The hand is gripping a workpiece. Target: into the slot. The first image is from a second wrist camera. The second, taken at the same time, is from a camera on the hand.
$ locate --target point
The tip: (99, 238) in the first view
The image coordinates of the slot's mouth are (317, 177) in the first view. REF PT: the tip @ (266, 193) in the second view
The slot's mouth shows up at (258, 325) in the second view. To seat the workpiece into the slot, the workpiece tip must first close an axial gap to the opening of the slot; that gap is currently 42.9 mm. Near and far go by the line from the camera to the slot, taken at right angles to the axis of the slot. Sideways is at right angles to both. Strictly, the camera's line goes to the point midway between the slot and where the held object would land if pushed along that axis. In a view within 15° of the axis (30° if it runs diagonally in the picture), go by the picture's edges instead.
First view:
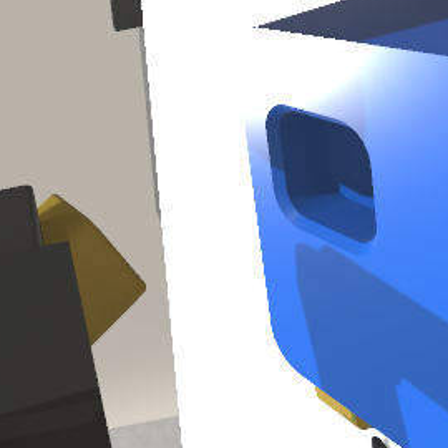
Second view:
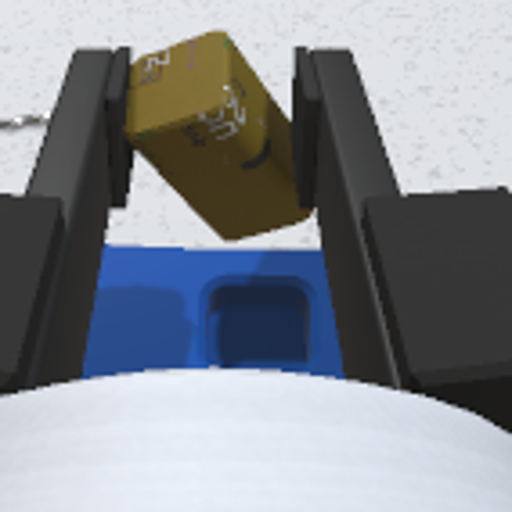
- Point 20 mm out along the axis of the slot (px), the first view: (231, 211)
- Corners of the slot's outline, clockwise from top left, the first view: (269, 108), (359, 135), (371, 254), (282, 213)
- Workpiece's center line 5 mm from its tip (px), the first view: (80, 257)
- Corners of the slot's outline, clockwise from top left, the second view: (207, 280), (309, 281), (312, 371), (203, 370)
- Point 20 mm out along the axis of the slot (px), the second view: (262, 286)
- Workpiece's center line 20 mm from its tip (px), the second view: (217, 134)
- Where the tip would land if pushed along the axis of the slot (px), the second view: (257, 292)
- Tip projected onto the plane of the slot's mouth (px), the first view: (286, 167)

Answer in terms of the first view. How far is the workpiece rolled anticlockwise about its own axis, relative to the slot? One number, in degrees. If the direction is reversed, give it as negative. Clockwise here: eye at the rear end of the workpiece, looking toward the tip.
2

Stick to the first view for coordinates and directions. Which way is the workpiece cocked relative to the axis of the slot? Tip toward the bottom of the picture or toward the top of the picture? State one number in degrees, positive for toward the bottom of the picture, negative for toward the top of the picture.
-23

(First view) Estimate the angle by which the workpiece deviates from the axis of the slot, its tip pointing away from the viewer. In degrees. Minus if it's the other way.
-16

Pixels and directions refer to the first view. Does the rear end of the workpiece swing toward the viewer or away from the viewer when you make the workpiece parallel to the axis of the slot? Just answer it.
Toward

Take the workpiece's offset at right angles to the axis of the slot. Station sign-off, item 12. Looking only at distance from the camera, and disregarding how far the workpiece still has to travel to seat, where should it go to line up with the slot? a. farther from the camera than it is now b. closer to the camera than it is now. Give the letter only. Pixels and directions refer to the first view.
b

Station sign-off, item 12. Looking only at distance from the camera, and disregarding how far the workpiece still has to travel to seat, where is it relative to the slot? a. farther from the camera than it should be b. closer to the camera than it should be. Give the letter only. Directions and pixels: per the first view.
a

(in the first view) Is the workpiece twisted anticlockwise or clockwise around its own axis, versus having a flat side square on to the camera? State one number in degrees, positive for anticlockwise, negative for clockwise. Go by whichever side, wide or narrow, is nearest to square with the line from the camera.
-33

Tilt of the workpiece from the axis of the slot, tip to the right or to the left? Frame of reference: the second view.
Right

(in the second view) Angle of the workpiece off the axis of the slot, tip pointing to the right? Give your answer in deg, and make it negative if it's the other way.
27
